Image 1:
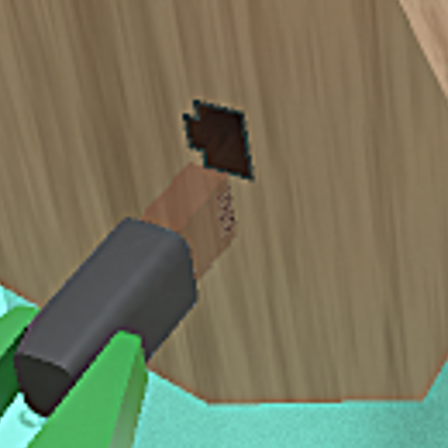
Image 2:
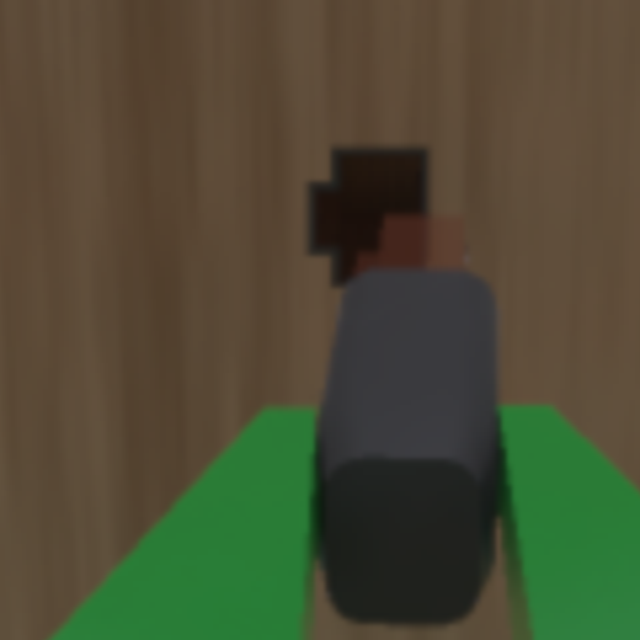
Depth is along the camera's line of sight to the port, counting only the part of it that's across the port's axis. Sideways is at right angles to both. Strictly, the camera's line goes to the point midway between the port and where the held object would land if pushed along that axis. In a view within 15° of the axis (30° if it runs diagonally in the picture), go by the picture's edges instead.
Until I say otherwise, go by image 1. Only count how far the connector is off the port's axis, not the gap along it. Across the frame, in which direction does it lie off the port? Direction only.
right

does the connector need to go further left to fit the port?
yes

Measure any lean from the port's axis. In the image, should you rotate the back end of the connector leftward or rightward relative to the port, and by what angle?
Rightward, 4°
